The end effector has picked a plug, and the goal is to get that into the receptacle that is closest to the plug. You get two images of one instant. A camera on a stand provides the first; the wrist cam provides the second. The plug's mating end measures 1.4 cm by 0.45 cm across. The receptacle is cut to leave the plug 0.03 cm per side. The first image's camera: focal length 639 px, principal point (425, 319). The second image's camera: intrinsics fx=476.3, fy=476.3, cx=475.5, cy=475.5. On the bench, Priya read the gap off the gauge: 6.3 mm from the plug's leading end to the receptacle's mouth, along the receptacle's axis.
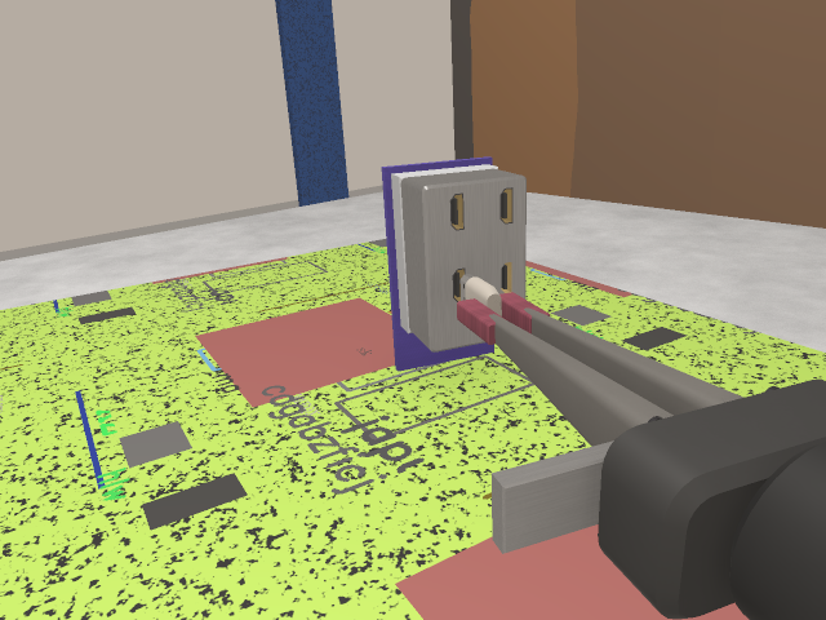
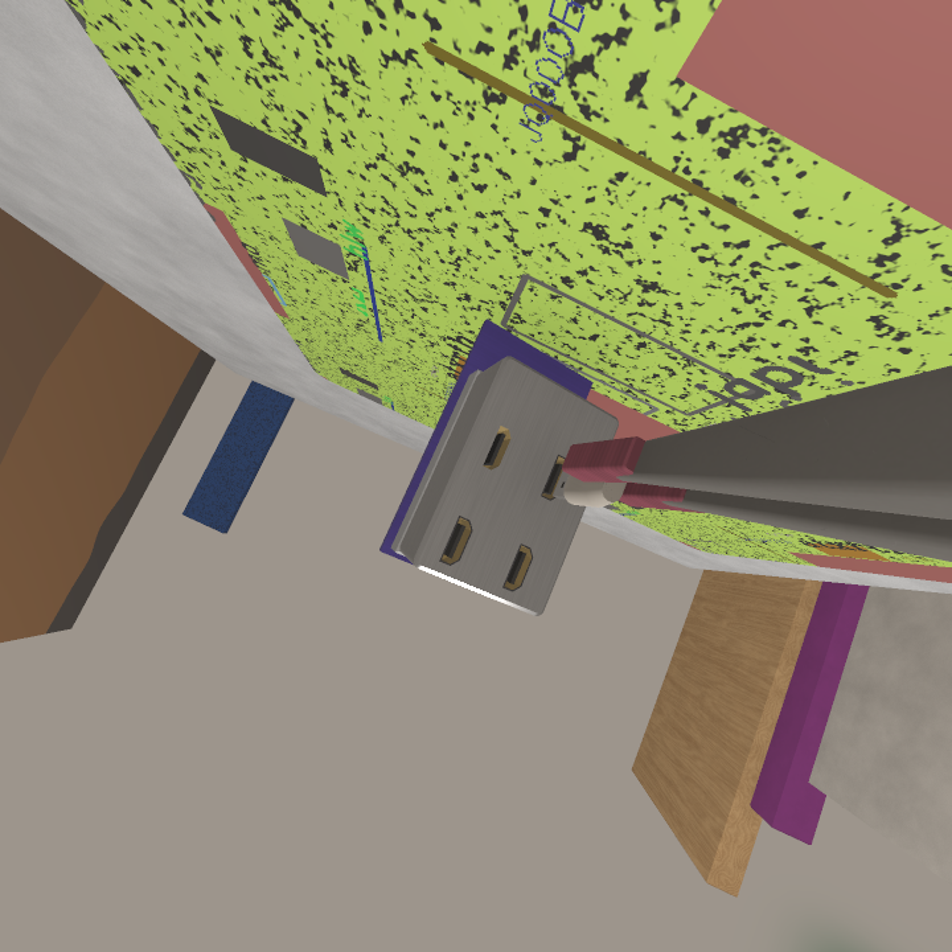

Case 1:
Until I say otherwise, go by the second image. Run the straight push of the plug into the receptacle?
Yes. It's lined up and straight, so slide it straight in.
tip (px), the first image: (465, 289)
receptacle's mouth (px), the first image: (459, 285)
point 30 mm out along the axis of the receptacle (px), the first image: (488, 305)
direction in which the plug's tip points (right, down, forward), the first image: [-0.35, -0.32, 0.88]
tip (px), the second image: (565, 479)
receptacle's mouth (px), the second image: (556, 478)
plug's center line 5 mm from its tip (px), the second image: (573, 479)
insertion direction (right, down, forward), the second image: [-0.31, 0.00, 0.95]
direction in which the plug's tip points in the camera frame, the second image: [-0.31, 0.00, 0.95]
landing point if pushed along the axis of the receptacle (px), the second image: (556, 478)
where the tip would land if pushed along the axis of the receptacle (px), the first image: (459, 285)
